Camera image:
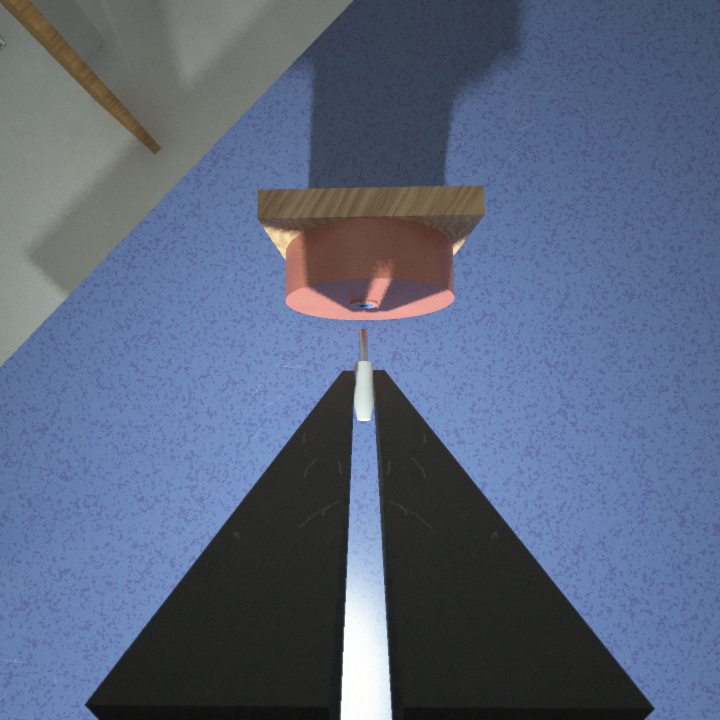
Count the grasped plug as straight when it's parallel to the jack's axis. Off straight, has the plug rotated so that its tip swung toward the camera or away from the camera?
Away from the camera
